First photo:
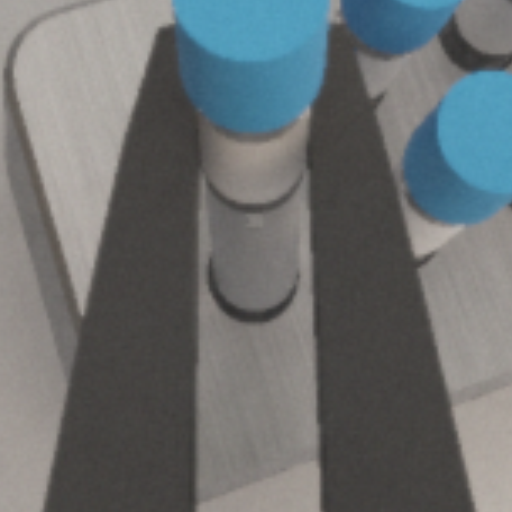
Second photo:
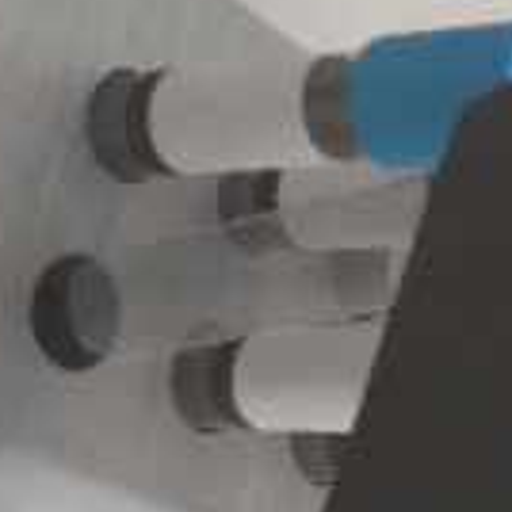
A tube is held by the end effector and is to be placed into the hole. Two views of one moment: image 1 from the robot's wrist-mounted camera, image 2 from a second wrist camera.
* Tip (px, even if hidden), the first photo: (255, 269)
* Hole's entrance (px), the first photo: (253, 275)
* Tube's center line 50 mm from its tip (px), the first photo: (252, 113)
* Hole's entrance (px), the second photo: (76, 312)
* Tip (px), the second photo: (106, 309)
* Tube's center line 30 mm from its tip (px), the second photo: (387, 245)
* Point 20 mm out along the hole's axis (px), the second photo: (263, 308)
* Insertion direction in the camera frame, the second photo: [-0.85, 0.04, 0.53]
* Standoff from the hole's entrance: 3.6 mm
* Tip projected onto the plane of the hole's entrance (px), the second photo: (75, 310)
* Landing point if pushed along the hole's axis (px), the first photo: (251, 274)
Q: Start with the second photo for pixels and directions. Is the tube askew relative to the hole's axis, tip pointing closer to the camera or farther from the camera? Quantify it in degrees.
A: Farther, 3 degrees
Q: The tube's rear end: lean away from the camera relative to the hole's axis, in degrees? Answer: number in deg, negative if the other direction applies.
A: -3
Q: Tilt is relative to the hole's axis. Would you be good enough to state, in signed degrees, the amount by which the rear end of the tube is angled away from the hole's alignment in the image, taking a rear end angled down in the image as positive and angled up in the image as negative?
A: -8°
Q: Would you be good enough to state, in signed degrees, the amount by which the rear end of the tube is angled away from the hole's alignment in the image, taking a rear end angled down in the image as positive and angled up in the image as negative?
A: -8°
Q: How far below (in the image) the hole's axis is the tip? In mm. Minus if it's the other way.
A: -0.2
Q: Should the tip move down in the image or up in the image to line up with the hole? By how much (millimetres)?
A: Down, 0.2 mm
